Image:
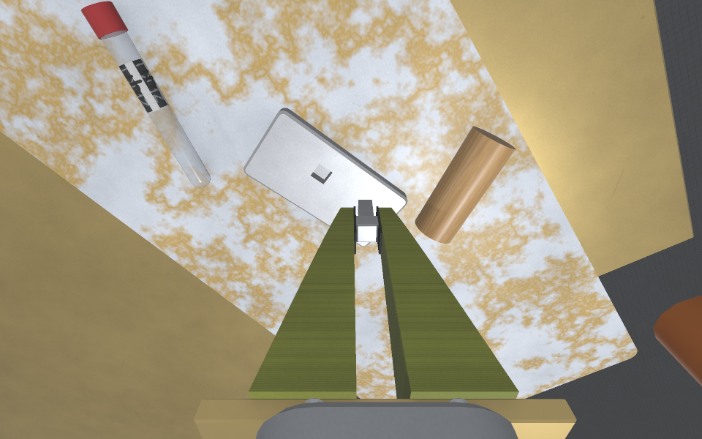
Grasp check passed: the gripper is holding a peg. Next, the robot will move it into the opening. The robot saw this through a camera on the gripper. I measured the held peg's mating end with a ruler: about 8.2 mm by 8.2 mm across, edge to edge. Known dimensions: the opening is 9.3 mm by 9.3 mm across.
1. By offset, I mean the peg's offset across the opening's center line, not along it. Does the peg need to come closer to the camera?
Yes.
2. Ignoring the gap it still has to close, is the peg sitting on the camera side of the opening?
No
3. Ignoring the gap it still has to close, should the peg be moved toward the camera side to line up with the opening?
Yes
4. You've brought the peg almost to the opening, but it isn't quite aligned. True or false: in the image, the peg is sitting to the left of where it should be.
False
